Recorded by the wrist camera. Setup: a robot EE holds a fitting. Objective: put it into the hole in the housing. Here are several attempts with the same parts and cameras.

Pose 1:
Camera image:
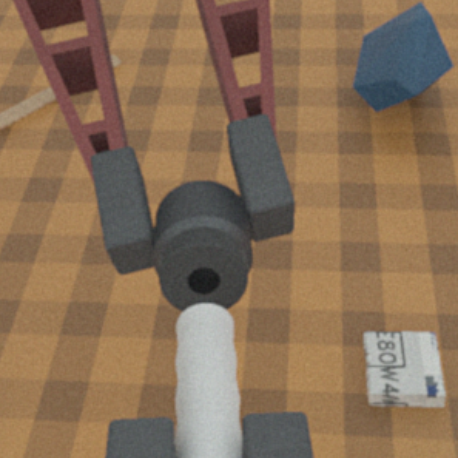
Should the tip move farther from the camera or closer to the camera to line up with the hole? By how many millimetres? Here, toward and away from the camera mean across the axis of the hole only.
0.0 mm
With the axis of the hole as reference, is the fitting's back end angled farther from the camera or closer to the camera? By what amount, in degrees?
0.0°
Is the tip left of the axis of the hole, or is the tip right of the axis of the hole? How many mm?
0.0 mm
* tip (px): [204, 310]

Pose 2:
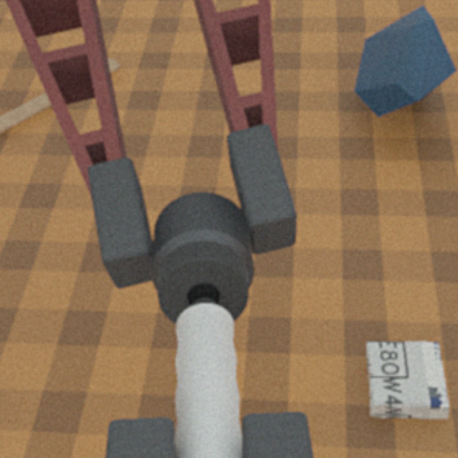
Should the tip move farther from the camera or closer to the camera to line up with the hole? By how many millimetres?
0.0 mm
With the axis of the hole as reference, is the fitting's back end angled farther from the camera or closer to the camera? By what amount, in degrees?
0.0°
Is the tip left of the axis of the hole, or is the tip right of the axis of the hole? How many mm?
right, 0.1 mm
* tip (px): [204, 310]

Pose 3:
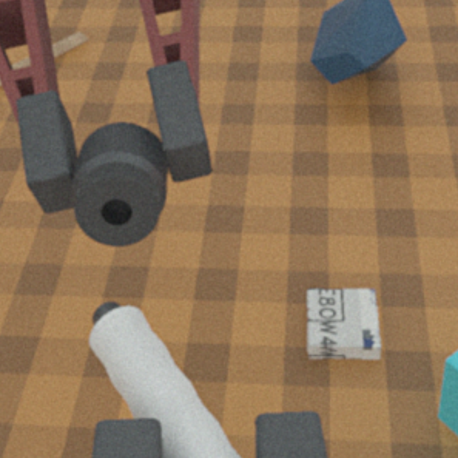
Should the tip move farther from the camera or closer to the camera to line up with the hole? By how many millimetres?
closer, 3.7 mm
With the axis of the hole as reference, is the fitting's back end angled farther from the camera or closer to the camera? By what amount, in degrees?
farther, 1.8°
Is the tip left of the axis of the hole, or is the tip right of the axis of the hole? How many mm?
right, 0.5 mm
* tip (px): [106, 313]
